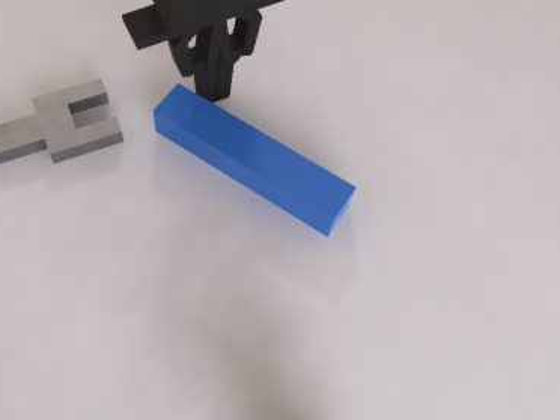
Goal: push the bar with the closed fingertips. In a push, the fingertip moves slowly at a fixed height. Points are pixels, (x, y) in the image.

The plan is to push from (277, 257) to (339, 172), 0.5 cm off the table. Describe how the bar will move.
It slides, and turns counterclockwise by about 35° (seen from above).
